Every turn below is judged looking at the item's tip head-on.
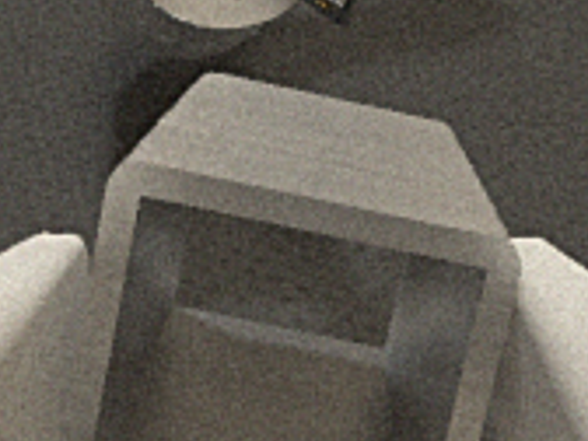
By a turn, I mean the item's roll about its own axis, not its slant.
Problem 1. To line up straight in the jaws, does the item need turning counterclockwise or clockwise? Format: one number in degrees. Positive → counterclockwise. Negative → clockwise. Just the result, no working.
-12
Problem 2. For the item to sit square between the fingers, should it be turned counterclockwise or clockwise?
clockwise
